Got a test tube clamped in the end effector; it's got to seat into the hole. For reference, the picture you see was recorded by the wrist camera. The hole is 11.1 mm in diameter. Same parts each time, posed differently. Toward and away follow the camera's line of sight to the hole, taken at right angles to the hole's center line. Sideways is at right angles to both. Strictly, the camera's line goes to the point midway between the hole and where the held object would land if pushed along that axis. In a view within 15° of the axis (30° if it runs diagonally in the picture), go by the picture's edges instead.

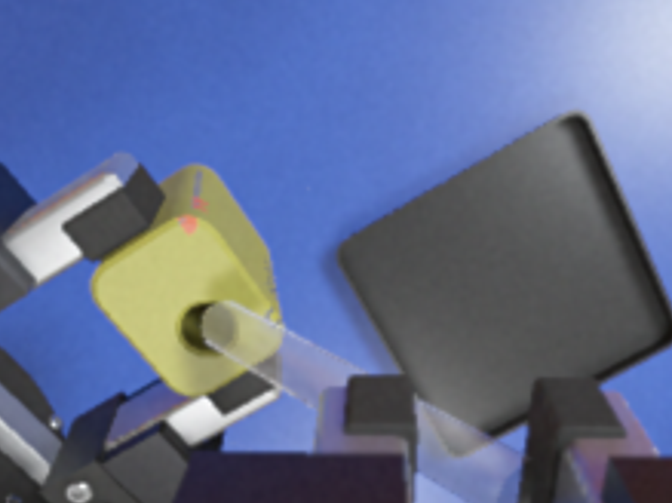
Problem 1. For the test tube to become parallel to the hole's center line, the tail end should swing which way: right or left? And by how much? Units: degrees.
31° left
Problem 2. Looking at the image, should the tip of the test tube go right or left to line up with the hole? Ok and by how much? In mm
3 mm left
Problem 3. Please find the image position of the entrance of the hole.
(207, 329)
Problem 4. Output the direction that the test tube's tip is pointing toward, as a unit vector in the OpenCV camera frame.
[-0.70, -0.38, 0.61]

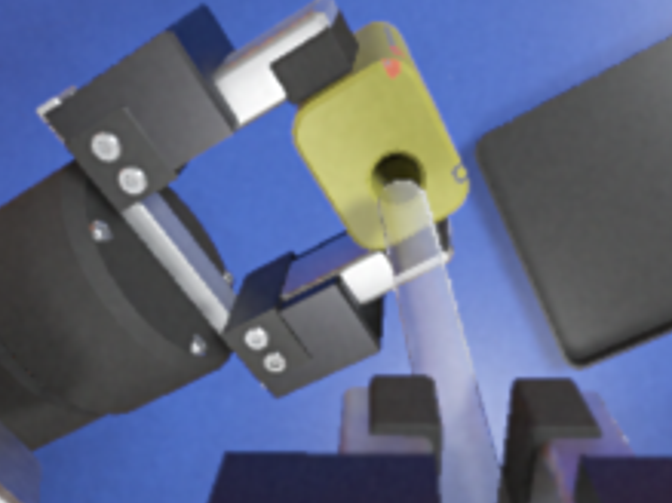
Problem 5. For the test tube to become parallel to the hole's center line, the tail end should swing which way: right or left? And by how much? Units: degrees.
2° left
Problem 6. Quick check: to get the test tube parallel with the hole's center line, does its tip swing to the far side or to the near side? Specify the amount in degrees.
17° to the far side
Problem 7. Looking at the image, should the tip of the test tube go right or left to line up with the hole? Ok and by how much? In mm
0 mm
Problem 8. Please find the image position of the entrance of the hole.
(396, 180)
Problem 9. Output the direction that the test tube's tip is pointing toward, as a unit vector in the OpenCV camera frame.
[-0.15, -0.79, 0.60]

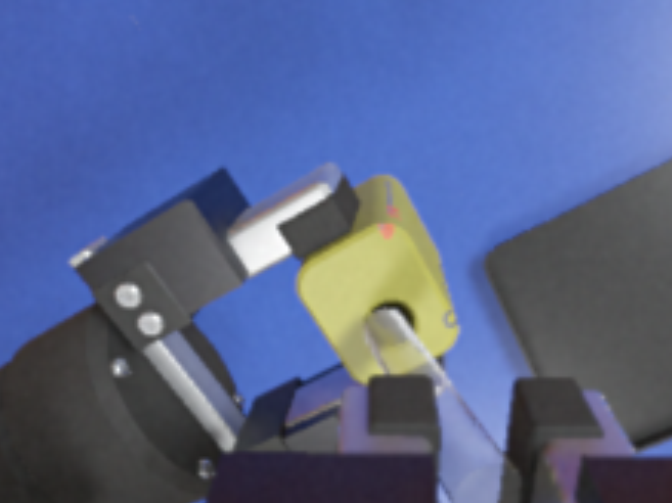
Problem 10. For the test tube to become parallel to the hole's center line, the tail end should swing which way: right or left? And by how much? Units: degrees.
10° left
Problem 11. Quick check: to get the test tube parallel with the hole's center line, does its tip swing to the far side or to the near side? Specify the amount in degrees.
5° to the near side
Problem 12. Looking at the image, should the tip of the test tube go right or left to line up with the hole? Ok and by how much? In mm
2 mm right
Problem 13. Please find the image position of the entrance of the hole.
(391, 325)
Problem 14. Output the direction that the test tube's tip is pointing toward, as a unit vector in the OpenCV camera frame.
[-0.21, -0.40, 0.89]

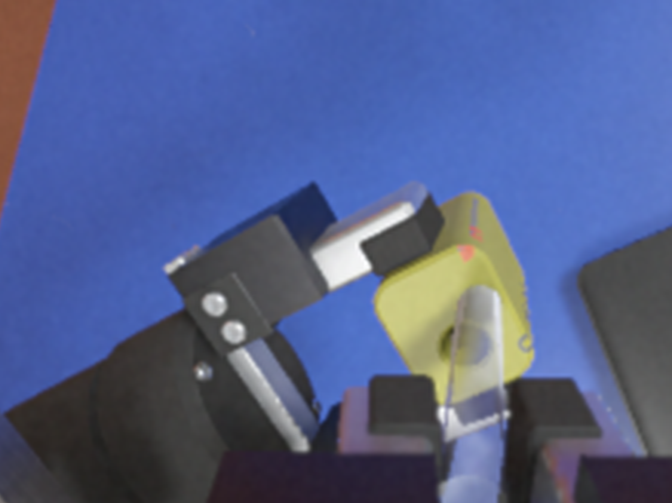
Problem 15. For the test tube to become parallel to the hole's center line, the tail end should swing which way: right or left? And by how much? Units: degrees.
0°
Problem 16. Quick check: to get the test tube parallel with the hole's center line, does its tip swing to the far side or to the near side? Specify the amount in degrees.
0°
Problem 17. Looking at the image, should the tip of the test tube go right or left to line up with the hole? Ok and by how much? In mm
2 mm left
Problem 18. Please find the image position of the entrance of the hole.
(465, 347)
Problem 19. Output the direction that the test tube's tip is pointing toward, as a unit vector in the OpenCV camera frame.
[0.10, -0.49, 0.87]

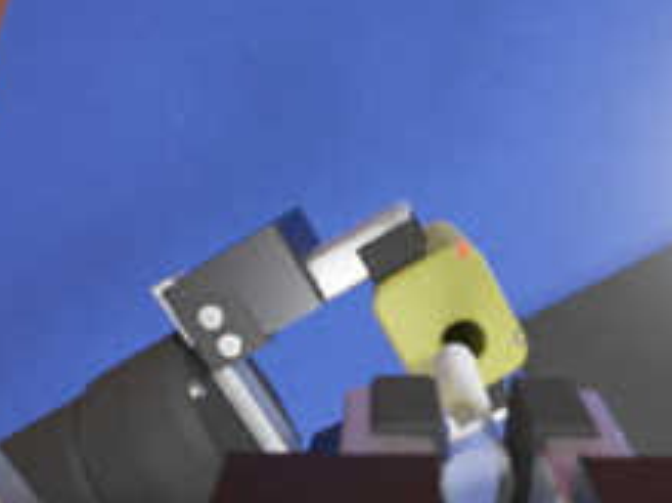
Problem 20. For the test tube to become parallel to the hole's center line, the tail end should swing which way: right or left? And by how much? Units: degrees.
2° right
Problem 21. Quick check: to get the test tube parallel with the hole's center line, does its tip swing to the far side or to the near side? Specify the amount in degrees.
6° to the near side
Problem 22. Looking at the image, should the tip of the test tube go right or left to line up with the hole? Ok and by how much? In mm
4 mm right
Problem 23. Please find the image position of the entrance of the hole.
(462, 344)
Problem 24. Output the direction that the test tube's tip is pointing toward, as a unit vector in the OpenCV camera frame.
[0.02, -0.28, 0.96]

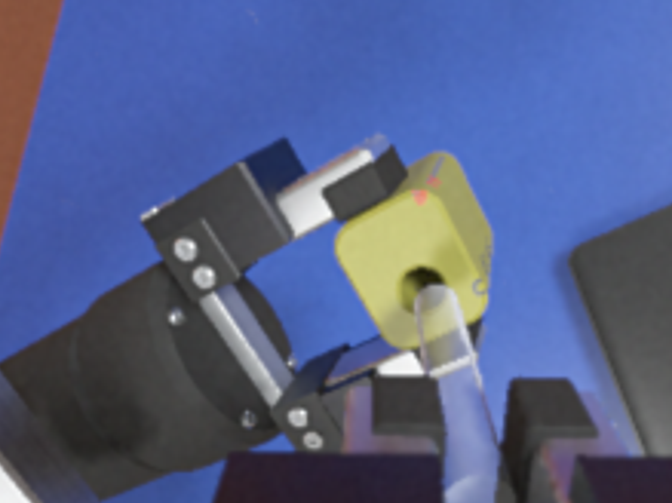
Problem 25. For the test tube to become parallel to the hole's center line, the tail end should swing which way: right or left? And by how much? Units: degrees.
9° left
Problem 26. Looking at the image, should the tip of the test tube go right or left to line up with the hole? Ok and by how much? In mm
4 mm left
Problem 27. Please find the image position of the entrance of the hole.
(421, 290)
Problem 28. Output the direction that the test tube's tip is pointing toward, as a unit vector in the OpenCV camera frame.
[-0.04, -0.49, 0.87]

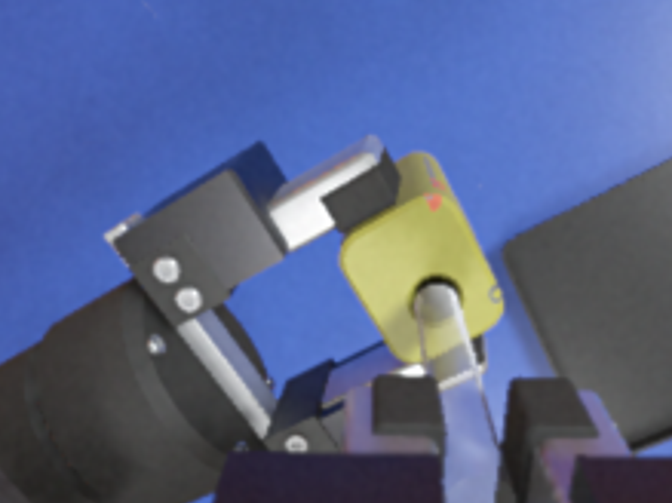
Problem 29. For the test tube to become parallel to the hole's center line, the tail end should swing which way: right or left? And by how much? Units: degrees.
0°
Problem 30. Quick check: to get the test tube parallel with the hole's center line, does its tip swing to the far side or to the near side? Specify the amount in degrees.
0°
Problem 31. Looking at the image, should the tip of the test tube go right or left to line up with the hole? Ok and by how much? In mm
0 mm
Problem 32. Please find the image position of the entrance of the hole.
(435, 301)
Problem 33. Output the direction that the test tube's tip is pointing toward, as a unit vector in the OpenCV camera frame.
[-0.04, -0.49, 0.87]
